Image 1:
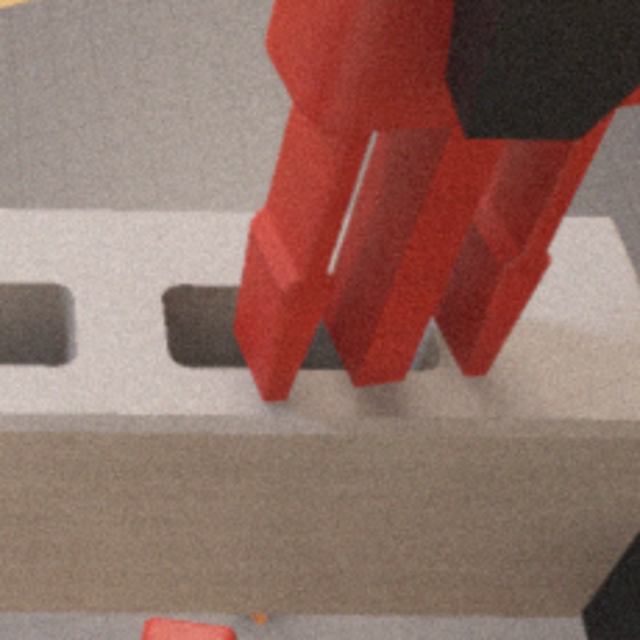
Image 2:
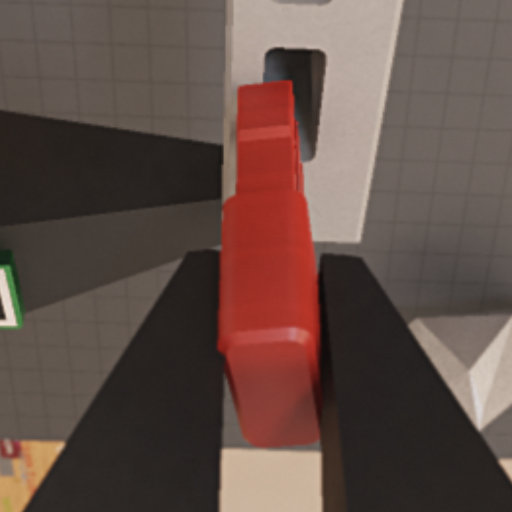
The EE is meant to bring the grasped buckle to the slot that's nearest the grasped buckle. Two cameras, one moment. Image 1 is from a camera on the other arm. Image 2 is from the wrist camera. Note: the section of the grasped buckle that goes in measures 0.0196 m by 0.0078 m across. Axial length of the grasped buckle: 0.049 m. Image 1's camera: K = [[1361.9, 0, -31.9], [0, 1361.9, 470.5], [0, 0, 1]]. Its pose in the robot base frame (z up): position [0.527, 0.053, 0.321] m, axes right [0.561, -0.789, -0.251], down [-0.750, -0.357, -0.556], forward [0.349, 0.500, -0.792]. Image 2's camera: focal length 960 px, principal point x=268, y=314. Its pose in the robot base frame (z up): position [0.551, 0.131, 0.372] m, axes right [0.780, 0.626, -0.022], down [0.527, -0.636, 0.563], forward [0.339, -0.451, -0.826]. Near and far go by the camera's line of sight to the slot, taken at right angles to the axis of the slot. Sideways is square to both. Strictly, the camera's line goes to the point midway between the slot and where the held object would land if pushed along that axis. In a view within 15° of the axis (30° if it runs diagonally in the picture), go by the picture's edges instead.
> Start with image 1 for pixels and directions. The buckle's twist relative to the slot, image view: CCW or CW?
CCW
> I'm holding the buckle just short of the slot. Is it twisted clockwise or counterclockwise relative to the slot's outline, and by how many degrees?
Counterclockwise, 10 degrees.
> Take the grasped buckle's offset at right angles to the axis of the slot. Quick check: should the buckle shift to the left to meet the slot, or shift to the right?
It should shift to the left.
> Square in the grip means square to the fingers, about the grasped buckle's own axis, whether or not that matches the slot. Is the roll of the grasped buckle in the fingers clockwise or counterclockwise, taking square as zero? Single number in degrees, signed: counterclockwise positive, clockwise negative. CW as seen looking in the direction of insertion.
10
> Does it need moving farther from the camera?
Yes.
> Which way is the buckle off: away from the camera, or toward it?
toward
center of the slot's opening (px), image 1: x=298, y=326
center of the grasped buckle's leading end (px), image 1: x=359, y=350
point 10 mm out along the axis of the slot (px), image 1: x=328, y=229
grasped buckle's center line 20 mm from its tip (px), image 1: x=438, y=136
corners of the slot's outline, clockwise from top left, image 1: x=159, y=284, x=421, y=287, x=445, y=371, x=169, y=368
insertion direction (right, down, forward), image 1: [-0.02, 0.61, 0.79]
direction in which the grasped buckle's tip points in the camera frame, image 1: [-0.03, 0.61, 0.79]
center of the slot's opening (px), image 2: x=291, y=108
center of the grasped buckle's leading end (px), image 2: x=272, y=130
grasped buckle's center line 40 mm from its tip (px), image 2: x=275, y=340
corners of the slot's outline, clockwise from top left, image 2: x=264, y=46, x=328, y=49, x=314, y=162, x=258, y=160
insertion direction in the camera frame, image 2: [0.00, -0.76, 0.64]
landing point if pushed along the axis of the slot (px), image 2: x=272, y=129
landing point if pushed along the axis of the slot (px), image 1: x=358, y=352
